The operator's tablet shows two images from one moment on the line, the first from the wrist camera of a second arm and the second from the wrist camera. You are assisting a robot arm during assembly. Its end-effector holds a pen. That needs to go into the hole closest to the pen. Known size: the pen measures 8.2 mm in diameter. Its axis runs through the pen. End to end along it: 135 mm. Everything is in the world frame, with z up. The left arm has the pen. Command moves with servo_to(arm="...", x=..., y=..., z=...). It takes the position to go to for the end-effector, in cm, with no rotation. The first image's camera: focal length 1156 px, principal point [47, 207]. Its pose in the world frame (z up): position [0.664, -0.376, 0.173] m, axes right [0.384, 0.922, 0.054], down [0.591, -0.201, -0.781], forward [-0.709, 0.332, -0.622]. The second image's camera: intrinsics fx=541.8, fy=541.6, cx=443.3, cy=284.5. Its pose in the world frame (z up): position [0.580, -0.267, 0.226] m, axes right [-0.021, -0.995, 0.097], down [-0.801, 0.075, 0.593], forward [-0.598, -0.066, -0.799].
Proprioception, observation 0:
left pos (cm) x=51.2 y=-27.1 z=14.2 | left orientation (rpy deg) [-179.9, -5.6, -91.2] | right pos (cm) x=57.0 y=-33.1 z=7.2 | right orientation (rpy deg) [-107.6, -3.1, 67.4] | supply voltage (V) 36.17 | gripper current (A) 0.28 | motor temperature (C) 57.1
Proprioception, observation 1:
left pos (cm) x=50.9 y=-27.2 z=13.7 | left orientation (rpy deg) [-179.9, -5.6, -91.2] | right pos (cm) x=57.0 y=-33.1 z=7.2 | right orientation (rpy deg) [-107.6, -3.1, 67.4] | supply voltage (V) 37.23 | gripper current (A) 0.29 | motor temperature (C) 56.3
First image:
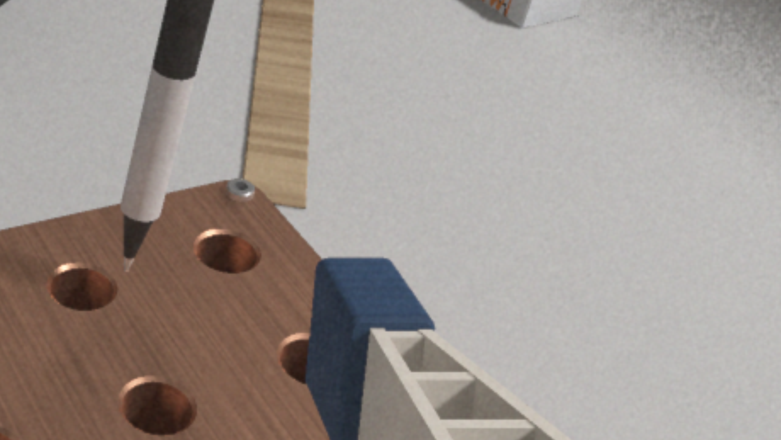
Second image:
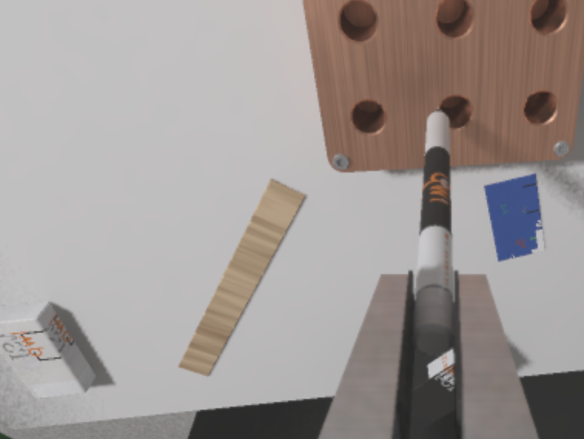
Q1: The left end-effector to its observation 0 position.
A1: servo_to(arm="left", x=51.2, y=-27.1, z=14.2)
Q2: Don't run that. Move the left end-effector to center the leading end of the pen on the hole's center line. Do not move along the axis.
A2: servo_to(arm="left", x=50.4, y=-27.9, z=13.7)
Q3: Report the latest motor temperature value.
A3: 56.3 C
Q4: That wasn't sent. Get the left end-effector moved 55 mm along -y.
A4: servo_to(arm="left", x=50.9, y=-32.7, z=13.7)
